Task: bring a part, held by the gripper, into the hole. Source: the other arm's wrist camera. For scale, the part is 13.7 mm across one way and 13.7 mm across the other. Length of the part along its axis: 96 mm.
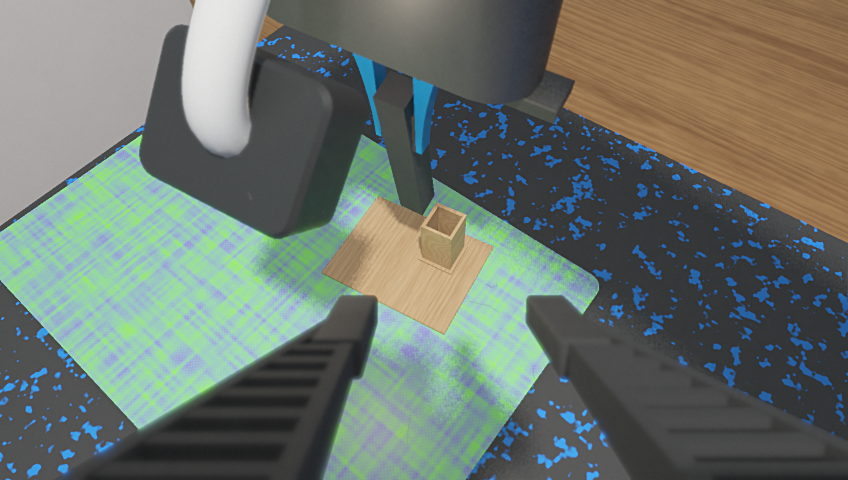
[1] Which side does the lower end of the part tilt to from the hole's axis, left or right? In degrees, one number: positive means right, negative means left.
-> 3.2

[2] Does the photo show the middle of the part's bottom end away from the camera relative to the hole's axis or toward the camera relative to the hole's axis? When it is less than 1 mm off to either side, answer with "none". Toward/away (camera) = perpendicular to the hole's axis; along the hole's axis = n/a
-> Away

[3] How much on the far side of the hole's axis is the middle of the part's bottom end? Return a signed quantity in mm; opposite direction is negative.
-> 8

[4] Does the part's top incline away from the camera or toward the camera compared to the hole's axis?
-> Toward

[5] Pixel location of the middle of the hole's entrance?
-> (444, 220)

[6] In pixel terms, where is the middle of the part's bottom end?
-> (417, 200)

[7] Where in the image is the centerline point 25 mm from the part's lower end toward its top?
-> (413, 178)

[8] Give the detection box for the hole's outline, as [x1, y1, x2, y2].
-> [425, 205, 462, 235]

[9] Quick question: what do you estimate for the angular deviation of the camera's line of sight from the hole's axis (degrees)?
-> 34.9

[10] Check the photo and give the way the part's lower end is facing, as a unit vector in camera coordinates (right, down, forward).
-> [0.07, 0.37, 0.93]

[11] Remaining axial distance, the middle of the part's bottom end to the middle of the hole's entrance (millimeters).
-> 8 mm

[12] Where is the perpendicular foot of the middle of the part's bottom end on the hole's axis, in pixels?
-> (444, 212)

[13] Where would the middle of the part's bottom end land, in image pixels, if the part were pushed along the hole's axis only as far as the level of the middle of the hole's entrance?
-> (418, 208)

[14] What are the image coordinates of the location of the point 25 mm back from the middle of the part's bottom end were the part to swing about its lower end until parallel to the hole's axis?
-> (416, 170)
